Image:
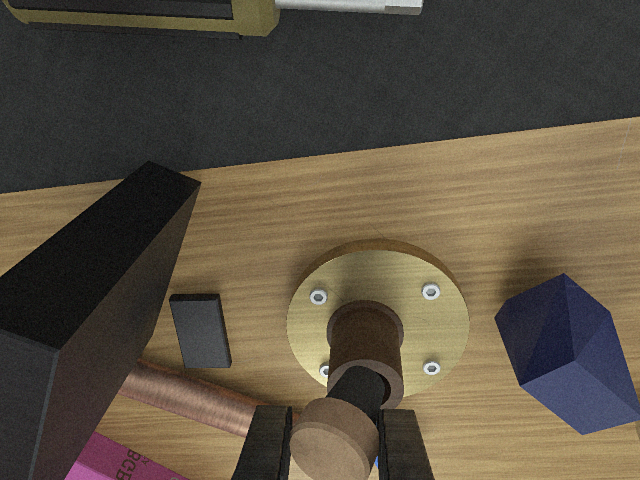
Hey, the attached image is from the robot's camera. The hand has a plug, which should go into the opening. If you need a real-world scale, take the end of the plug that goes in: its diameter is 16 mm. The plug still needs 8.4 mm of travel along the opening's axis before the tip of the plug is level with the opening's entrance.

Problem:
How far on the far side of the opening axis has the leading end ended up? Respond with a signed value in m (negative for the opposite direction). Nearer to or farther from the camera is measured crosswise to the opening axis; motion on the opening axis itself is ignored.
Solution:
-0.0102
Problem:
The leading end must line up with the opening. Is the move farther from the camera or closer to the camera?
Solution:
Farther
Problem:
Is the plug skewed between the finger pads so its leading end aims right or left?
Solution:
Right
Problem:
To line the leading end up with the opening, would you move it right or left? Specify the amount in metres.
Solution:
0.0004 m right
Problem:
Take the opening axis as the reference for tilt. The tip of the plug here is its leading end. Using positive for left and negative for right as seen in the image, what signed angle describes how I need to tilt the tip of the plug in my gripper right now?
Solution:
19°
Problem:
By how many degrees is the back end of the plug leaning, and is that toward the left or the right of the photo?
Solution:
19°, toward the left.
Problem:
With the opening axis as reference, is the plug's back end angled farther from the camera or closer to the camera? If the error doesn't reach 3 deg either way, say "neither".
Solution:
neither
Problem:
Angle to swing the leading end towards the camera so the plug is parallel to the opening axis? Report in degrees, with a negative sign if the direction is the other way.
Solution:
-1
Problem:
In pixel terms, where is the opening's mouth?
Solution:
(365, 390)
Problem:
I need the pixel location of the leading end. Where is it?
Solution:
(363, 383)
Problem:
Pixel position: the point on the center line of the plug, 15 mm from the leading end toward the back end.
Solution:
(345, 419)
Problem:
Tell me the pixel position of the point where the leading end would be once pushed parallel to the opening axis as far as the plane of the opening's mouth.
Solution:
(363, 364)
